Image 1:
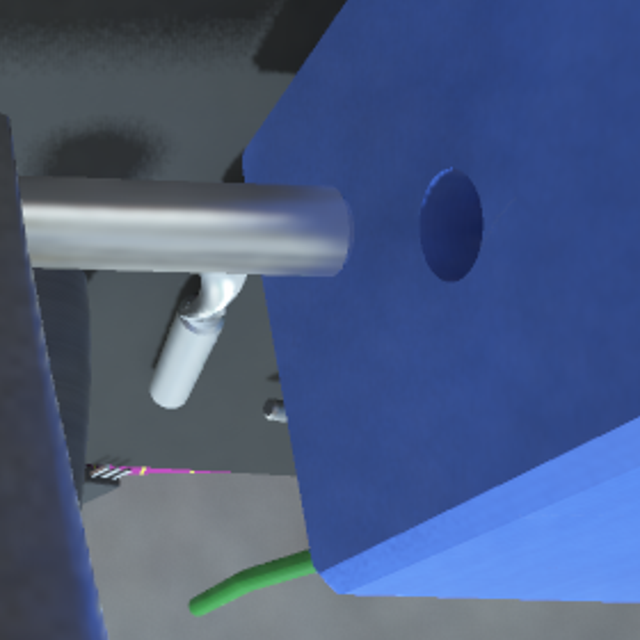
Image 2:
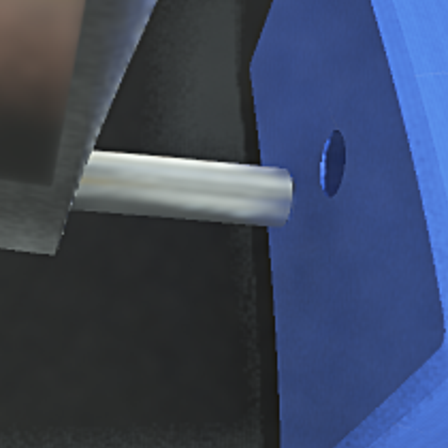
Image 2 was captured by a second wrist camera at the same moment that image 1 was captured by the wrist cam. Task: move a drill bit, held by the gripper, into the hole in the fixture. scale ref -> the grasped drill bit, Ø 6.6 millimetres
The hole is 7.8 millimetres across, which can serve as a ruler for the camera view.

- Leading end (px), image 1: (338, 231)
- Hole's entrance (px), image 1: (449, 225)
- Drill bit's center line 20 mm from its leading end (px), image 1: (63, 222)
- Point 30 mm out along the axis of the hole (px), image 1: (16, 203)
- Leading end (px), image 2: (287, 198)
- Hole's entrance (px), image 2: (332, 163)
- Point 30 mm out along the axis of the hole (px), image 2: (74, 130)
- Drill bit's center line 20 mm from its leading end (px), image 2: (112, 182)
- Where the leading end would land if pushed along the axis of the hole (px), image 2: (333, 204)
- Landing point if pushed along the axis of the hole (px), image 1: (412, 235)
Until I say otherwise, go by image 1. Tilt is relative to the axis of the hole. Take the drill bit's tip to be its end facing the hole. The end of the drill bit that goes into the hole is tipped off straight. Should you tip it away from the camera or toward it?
away
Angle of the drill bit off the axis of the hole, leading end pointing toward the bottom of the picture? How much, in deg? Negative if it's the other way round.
-1
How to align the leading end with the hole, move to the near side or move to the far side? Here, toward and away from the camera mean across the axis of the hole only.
Near side
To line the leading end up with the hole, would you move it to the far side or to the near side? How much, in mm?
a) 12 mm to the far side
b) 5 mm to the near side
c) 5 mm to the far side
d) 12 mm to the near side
b
